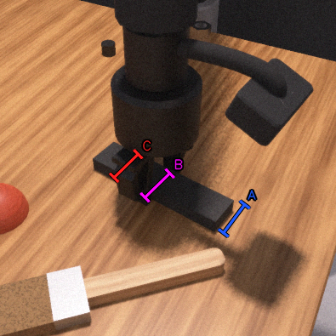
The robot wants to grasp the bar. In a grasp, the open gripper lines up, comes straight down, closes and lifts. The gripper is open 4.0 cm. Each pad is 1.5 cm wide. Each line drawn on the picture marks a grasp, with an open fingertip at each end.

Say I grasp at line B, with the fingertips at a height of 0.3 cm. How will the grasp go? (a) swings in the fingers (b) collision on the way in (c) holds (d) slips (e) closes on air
c
